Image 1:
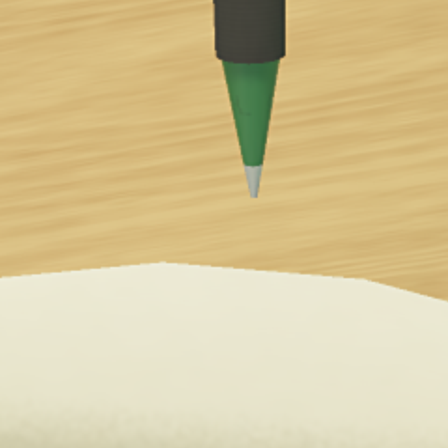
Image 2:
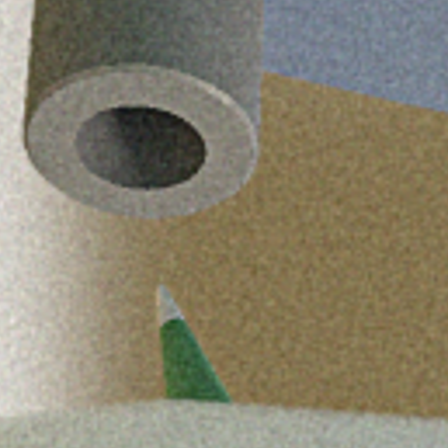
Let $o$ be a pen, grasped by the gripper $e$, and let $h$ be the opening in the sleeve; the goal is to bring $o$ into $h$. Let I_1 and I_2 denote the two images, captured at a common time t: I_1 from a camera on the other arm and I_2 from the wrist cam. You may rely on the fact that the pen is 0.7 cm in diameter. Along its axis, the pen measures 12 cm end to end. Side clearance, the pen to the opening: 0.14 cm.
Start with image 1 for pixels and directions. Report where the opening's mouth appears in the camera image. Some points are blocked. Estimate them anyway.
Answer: (271, 300)
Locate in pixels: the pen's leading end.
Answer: (253, 197)
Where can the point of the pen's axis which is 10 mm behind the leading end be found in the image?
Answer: (251, 101)
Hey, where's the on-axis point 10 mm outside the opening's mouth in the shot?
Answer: (270, 206)
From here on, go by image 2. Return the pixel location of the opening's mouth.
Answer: (140, 148)
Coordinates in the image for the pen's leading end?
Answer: (160, 287)
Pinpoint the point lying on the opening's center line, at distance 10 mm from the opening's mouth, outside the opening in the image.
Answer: (133, 261)
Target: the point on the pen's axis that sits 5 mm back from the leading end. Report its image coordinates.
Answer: (178, 342)
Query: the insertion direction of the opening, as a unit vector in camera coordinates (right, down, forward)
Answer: [0.02, -0.93, 0.37]
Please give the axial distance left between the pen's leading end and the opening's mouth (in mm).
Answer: 11.1 mm
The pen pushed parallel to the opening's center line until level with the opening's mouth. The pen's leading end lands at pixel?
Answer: (167, 162)
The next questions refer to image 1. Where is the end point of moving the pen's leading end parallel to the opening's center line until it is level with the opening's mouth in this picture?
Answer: (255, 302)
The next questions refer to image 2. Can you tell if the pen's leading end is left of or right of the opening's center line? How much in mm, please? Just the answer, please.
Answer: right, 2.1 mm
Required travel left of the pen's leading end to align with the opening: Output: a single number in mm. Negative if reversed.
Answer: 2.1
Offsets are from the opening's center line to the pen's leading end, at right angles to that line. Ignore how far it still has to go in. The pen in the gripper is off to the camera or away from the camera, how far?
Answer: Away from the camera, 1.3 mm.
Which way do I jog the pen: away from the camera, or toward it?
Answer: toward
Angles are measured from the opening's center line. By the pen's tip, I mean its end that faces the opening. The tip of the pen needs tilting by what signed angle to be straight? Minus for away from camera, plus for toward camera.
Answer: +4°
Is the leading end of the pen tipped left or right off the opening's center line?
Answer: left
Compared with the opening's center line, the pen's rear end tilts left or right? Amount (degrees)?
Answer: right, 18°
